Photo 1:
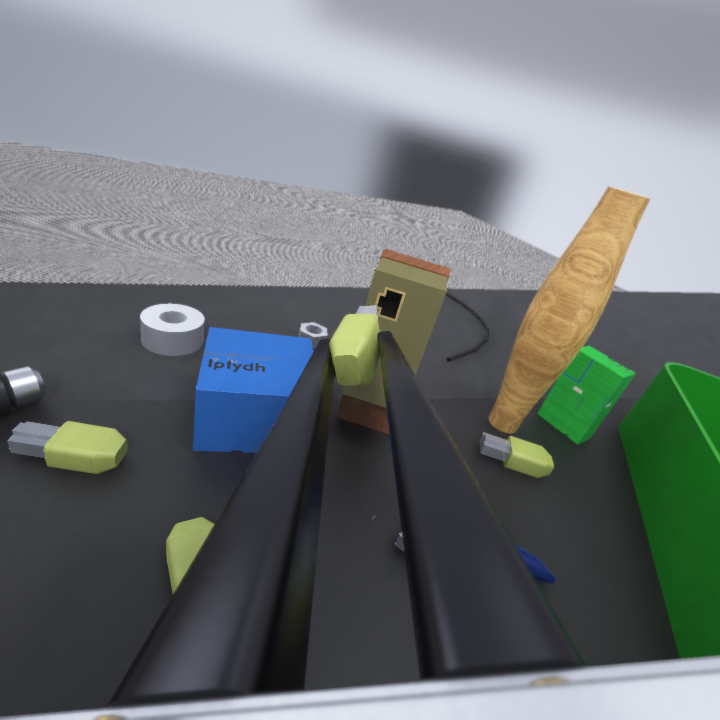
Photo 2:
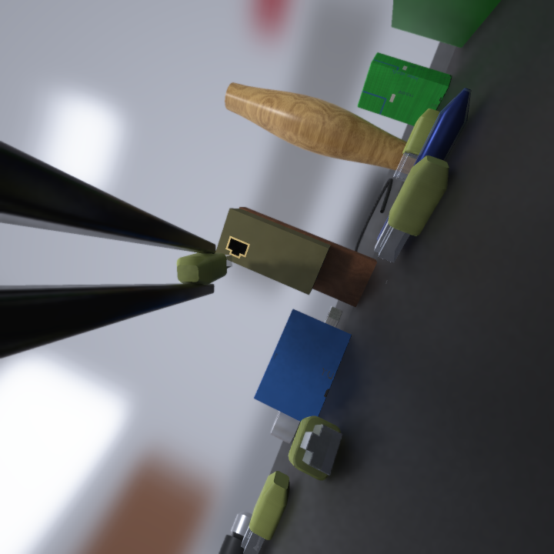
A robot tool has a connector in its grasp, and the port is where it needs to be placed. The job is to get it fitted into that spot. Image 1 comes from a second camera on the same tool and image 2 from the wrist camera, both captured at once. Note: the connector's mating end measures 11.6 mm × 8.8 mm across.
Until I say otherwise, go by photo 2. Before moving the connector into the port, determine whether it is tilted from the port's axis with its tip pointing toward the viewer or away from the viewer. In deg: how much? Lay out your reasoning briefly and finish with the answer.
If it were straight, the connector would be seen about 24° from end-on
It's seen about 24° from end-on
Its tail end leans 24 - 24 = 0°
Answer: 0 deg

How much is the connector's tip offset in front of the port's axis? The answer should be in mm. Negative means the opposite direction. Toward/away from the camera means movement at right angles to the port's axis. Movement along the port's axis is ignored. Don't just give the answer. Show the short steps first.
Photo 2: tip at x=222, y=260, port at x=237, y=246
Photo 1: tip at x=369, y=319, port at x=391, y=304
Let g be the gap along the axis, d the offset away from photo 2's camera, and s the offset downward in photo 2
s ≈ 4.6 mm
In photo 2 it looks 10.5 mm out along the axis: 0.36 g + 0.93 d - 0.03 s = 10.5
In photo 1 it looks 8.2 mm out along the axis: 0.37 g - 0.68 d + 0.63 s = 8.2
Solving: g = 20.7 mm, d = 3.4 mm
Answer: -3.4

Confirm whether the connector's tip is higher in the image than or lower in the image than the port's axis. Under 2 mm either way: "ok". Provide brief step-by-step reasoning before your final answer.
Tip at x=222, y=260, port at x=237, y=246
Gap along the axis ≈ 20.5 mm
Pushed straight in, it lands at x=235, y=255
Its miss has a component of 7.3 px toward the bottom of the picture
Scale that way ≈ 1.6 px/mm
Offset = 7.3 / 1.6 = 4.6 mm
Answer: Lower

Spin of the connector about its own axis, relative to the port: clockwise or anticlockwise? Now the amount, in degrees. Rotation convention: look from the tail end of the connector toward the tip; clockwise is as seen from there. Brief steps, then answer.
Across its tip, its midline runs from x=222, y=252 to x=222, y=267
Matched to the port, that would run from x=224, y=253 to x=220, y=267
So it's rolled about 21° anticlockwise
Answer: Anticlockwise, 21 deg
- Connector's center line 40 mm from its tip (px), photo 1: x=347, y=370
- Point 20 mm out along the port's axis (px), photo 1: x=384, y=322
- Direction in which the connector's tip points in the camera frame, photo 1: [0.19, -0.47, 0.86]
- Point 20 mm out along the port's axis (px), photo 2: x=225, y=250
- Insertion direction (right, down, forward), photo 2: [0.23, -0.20, 0.95]
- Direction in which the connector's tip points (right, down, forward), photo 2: [0.23, -0.20, 0.95]
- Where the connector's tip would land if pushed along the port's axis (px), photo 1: x=378, y=301

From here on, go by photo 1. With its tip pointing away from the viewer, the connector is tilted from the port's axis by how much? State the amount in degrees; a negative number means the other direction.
0
